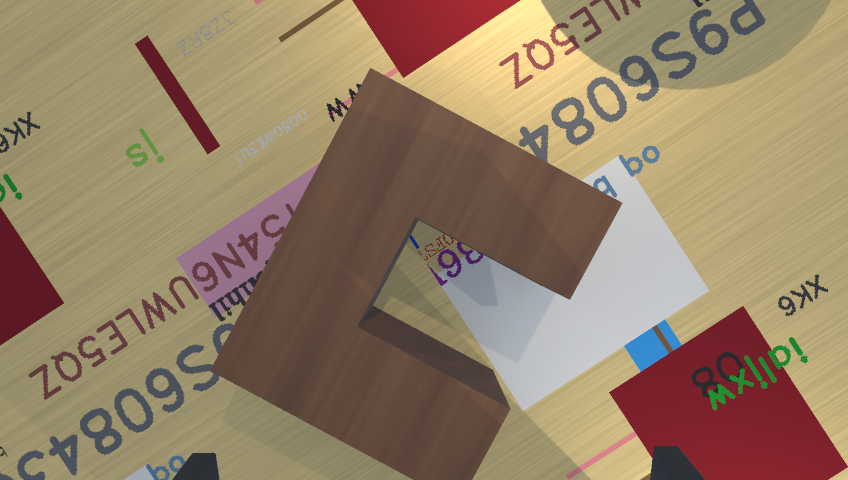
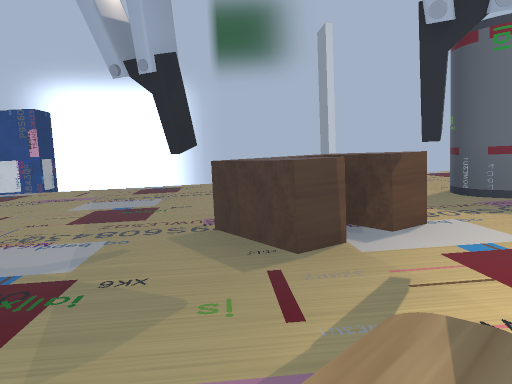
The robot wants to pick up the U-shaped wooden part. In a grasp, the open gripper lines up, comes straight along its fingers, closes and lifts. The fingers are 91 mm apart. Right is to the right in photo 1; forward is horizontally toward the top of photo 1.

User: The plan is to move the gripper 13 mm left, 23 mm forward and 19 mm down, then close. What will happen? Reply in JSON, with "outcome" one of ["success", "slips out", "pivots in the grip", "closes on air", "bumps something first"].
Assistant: {"outcome": "success"}

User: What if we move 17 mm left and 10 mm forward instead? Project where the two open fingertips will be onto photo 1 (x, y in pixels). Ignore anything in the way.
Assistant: [138, 433] and [568, 426]
